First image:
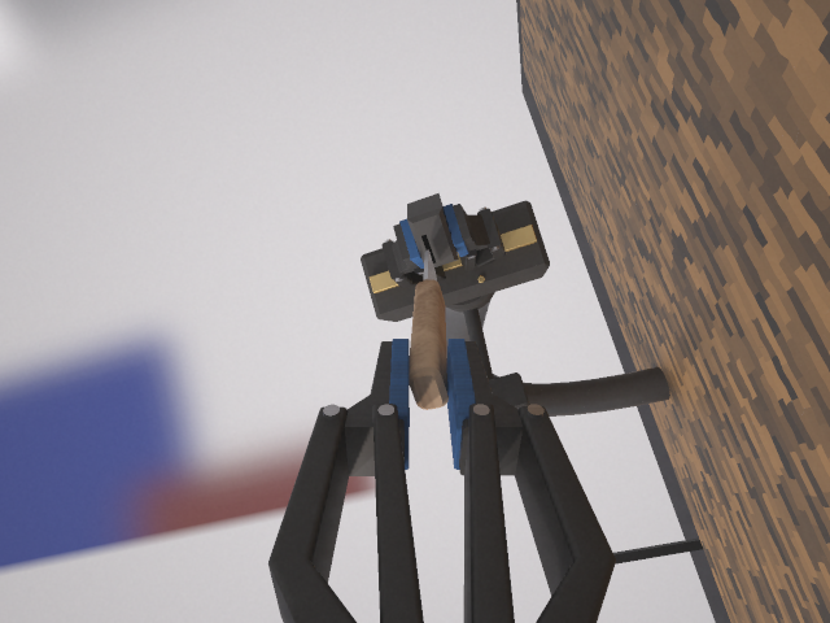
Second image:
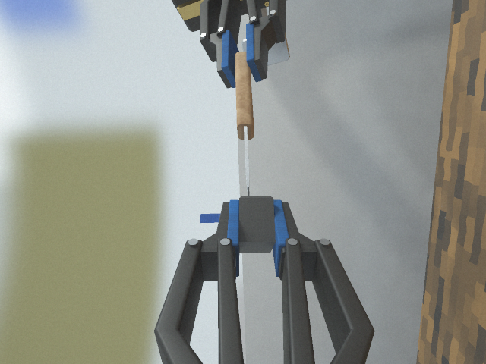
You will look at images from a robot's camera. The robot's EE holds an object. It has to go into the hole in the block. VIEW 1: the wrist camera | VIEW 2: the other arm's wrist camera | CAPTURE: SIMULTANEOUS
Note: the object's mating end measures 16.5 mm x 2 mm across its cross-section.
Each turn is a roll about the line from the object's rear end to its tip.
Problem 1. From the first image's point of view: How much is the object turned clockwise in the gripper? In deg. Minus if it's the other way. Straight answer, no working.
-17

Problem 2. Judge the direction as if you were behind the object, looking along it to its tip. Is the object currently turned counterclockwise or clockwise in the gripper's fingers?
counterclockwise

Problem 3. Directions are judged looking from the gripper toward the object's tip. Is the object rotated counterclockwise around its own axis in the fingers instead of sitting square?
yes

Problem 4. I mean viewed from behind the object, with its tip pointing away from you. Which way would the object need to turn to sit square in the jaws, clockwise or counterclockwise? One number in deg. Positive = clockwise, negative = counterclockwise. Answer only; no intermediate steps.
17
